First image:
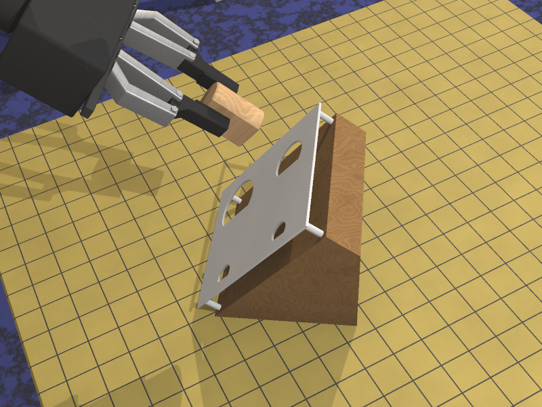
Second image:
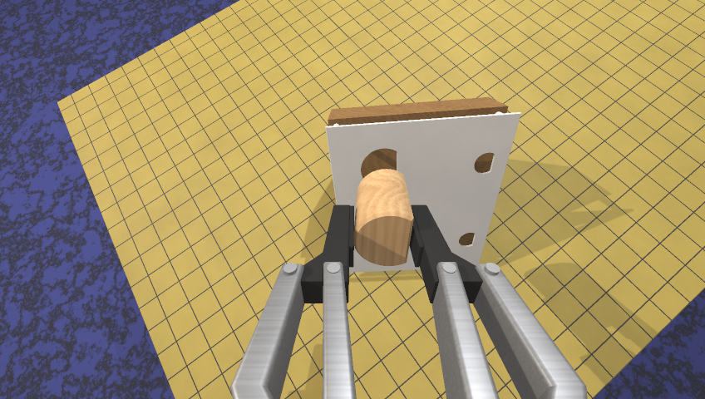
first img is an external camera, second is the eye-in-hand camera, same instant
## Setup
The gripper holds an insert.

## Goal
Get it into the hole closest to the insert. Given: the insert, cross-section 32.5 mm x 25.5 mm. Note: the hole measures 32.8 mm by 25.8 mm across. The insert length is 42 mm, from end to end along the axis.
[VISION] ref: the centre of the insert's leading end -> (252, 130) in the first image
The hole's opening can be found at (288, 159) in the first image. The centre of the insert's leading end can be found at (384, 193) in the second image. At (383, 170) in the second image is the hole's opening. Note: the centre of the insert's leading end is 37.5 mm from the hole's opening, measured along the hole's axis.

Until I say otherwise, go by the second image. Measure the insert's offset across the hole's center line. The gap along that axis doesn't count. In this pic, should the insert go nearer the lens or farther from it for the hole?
Farther
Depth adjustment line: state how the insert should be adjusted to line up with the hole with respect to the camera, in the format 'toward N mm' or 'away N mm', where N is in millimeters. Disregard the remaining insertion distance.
away 4 mm
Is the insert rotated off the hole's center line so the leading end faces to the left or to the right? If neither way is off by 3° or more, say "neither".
neither
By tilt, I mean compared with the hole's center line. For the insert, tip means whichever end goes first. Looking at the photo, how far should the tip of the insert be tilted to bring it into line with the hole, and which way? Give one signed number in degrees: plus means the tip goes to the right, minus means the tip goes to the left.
-2°
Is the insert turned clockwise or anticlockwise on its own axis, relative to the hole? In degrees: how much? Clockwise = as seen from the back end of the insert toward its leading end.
4° clockwise
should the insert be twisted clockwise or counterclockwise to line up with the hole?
counterclockwise
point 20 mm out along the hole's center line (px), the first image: (267, 146)
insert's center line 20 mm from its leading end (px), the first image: (230, 116)
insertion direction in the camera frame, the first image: [0.81, 0.45, 0.38]
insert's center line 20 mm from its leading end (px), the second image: (386, 213)
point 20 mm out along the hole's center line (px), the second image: (386, 183)
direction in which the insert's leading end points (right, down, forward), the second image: [0.05, -0.55, 0.83]
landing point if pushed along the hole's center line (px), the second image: (380, 165)
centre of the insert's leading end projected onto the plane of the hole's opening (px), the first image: (292, 154)
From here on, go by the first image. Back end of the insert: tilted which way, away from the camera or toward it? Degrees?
Away from the camera, 2°
